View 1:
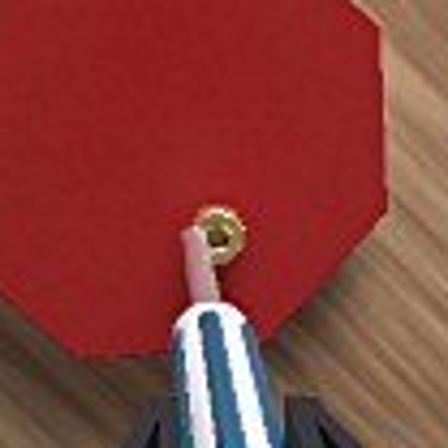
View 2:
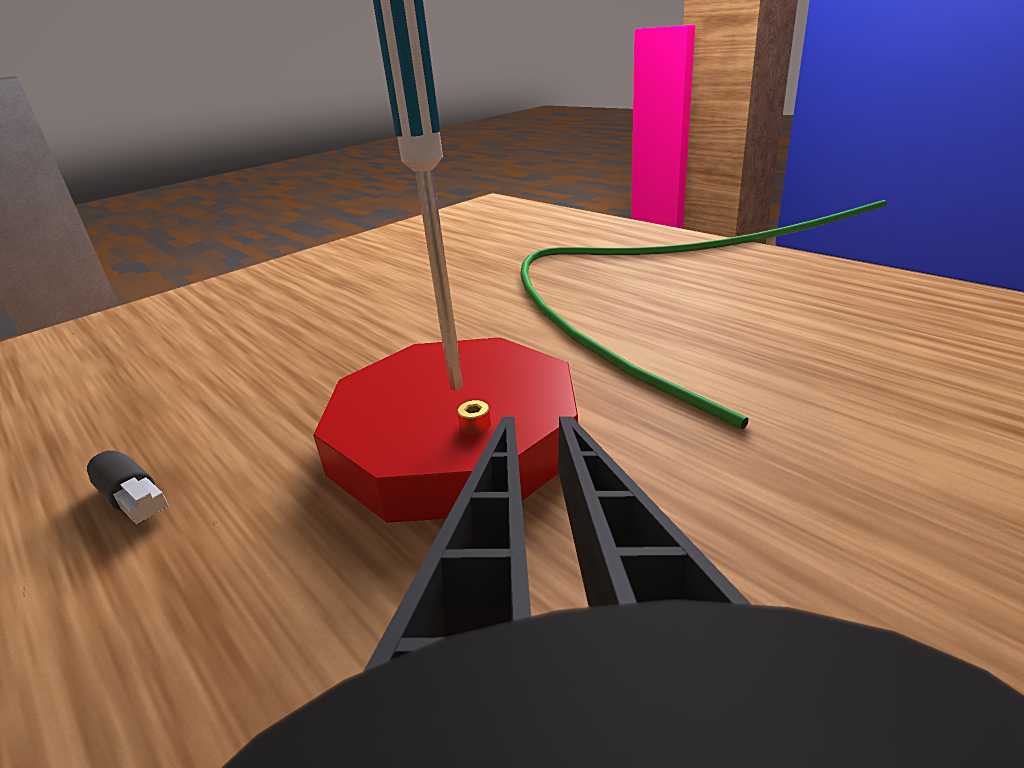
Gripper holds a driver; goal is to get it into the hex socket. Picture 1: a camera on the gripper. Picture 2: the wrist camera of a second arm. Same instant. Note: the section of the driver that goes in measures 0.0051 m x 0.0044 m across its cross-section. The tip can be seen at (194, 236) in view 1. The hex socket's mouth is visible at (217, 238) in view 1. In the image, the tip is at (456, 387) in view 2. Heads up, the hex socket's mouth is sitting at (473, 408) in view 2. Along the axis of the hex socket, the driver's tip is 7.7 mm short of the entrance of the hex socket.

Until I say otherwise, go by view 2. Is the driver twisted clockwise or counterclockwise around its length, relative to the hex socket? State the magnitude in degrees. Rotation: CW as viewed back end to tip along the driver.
Can't tell exactly from this view: probably between 9° counterclockwise and 40° counterclockwise. I'd look again from closer, or from another side.

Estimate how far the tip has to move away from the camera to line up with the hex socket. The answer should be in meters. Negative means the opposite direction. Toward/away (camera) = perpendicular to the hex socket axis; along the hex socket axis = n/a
-0.0028

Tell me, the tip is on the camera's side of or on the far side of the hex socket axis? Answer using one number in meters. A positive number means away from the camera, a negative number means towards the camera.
0.0028
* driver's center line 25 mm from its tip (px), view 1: (198, 264)
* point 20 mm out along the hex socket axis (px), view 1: (222, 259)
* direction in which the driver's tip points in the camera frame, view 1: [-0.02, -0.27, 0.96]
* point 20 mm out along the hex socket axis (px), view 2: (466, 358)
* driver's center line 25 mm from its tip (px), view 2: (446, 323)
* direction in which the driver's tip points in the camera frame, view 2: [0.08, 0.85, 0.52]
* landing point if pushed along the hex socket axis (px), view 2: (459, 406)
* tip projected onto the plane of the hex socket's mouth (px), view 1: (192, 229)

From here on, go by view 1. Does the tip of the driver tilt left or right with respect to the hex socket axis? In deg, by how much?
0°
